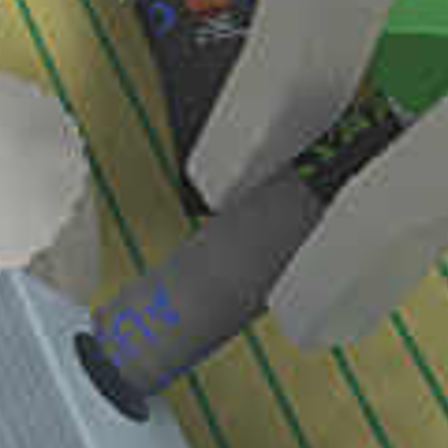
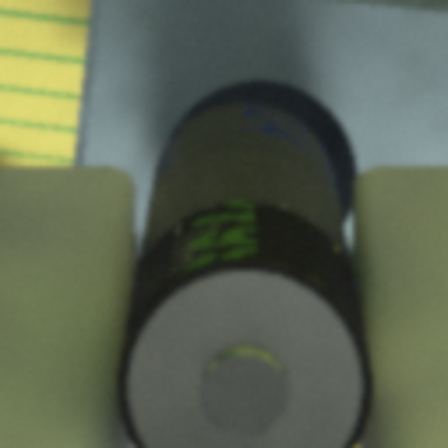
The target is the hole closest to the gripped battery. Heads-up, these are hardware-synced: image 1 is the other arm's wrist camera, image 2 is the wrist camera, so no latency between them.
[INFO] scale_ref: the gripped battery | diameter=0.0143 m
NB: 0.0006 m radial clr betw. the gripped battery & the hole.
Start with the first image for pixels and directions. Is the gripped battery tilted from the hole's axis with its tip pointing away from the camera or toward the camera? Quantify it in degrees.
Toward, 1°
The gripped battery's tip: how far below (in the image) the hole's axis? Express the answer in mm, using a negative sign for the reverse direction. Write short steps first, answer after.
Tip at [123, 355], hole at [111, 377]
Gap along the axis ≈ 3.3 mm
Pushed straight in, it lands at [105, 369]
Its miss has a component of 9.6 px up in the image
Scale that way ≈ 7.3 px/mm
Offset = 9.6 / 7.3 = 1.3 mm
So: -1.3
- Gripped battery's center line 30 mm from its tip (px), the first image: [295, 223]
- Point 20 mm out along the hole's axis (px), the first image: [222, 289]
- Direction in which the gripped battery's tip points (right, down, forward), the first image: [-0.78, 0.59, 0.22]
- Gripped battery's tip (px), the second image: [243, 193]
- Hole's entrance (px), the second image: [259, 177]
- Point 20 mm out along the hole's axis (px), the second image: [261, 242]
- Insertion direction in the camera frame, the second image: [0.00, -0.05, 1.00]
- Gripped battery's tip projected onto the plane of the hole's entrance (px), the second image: [243, 184]
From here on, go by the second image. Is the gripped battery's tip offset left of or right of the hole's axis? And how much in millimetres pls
Left, 1.2 mm
